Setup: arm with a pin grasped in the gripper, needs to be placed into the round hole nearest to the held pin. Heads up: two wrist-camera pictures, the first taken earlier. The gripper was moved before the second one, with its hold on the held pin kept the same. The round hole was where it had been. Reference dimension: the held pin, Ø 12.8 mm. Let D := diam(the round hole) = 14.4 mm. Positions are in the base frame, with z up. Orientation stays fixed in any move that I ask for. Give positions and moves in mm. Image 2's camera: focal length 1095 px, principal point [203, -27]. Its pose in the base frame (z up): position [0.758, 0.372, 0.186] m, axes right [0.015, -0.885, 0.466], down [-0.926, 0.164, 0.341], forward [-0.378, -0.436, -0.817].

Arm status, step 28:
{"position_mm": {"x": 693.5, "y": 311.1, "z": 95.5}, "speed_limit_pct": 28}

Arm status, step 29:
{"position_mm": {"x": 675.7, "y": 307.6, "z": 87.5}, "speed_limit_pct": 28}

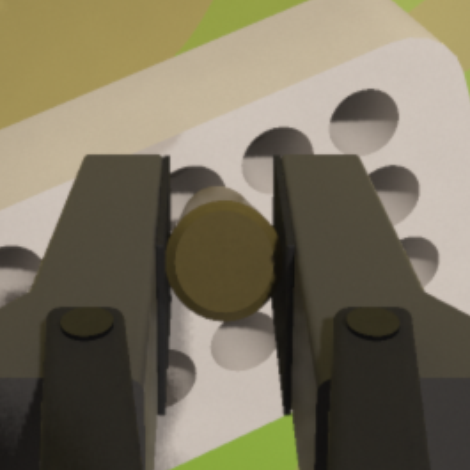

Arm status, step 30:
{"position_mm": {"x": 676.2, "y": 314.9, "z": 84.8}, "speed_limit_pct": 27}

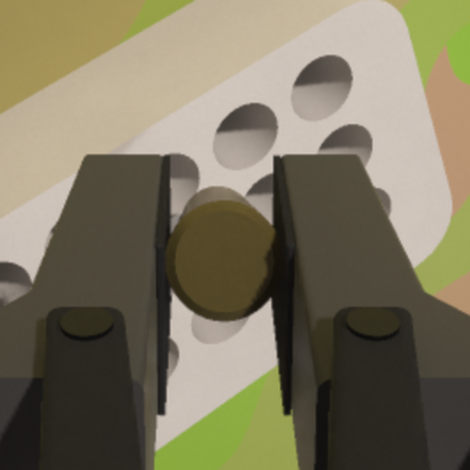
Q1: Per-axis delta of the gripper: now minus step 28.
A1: {"x": -17.3, "y": 3.8, "z": -10.7}
